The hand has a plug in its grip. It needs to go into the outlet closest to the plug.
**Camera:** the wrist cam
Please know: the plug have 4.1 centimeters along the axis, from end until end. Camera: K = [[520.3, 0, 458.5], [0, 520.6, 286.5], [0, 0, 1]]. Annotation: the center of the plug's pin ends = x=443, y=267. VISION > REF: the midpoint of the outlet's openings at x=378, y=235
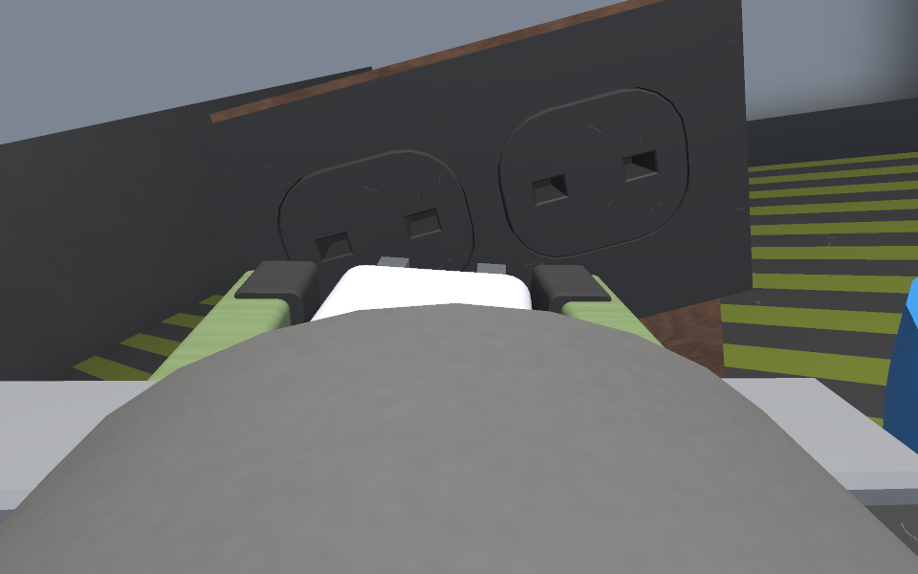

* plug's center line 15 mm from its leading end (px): x=435, y=295
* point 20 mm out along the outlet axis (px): x=371, y=262
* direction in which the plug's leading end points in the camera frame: [0.08, -0.41, 0.91]
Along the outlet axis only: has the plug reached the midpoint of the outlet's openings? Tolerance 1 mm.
no
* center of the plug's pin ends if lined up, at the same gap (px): x=375, y=245
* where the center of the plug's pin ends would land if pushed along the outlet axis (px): x=441, y=256
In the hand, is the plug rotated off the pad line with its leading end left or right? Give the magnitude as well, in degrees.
right, 9°
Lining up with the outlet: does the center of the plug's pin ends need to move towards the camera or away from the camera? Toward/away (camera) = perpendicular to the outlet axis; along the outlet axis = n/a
towards
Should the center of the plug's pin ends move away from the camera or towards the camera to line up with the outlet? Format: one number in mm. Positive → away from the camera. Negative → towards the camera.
-4.5
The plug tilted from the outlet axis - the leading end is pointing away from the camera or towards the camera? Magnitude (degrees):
towards, 4°
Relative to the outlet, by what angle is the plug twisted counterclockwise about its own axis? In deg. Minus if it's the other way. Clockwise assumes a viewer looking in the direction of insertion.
-16
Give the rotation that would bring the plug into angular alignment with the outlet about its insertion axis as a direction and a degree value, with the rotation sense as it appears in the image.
anticlockwise 16 deg
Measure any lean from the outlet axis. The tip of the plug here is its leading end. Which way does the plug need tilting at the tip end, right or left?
Left
